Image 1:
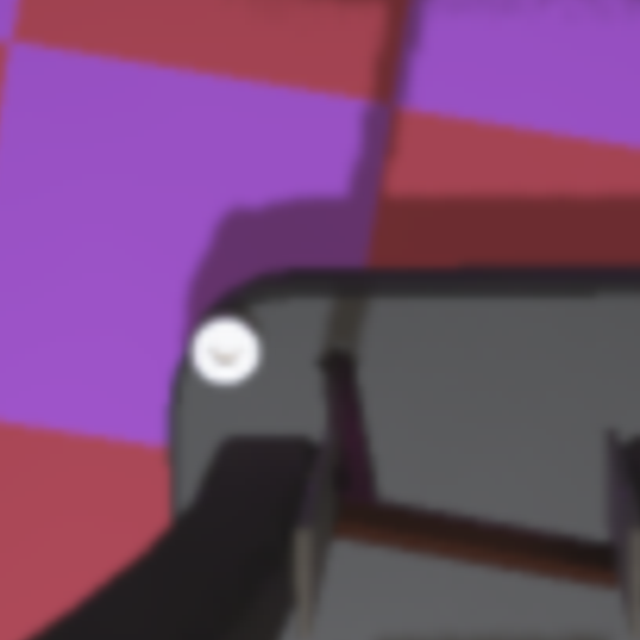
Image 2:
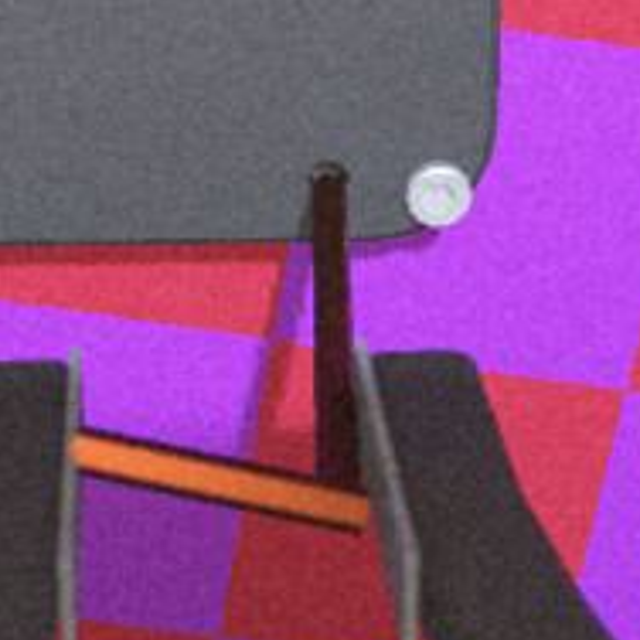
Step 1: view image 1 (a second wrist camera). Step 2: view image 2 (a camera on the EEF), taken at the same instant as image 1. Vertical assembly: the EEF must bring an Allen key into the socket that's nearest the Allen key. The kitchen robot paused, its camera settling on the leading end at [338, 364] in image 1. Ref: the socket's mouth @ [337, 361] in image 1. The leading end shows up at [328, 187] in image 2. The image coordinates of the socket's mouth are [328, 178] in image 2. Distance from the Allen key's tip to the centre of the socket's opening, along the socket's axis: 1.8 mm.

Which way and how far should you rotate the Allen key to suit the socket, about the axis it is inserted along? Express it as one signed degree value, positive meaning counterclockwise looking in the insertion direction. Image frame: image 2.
+12°

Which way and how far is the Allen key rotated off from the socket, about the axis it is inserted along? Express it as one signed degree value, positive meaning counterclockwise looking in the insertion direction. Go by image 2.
-12°

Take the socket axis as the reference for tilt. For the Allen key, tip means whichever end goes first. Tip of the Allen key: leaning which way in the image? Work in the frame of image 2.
Right

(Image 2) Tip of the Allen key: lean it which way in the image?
Left

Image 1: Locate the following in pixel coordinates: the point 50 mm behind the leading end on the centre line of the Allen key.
[361, 520]

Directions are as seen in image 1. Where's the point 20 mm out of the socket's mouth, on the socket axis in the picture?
[331, 412]

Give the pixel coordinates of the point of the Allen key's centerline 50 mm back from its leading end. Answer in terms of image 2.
[339, 508]

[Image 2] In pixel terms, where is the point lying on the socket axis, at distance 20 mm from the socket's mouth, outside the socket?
[345, 280]

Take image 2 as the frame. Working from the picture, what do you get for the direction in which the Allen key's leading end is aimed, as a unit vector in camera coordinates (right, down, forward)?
[0.11, -0.29, 0.95]

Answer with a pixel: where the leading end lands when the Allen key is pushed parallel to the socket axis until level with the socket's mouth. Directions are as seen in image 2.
[327, 179]

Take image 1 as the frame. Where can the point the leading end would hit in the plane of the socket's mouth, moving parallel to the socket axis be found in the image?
[338, 360]

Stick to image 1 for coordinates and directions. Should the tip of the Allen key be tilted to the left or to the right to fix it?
The tip should be tilted to the right.

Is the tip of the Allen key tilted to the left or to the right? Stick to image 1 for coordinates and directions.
The tip is tilted to the left.
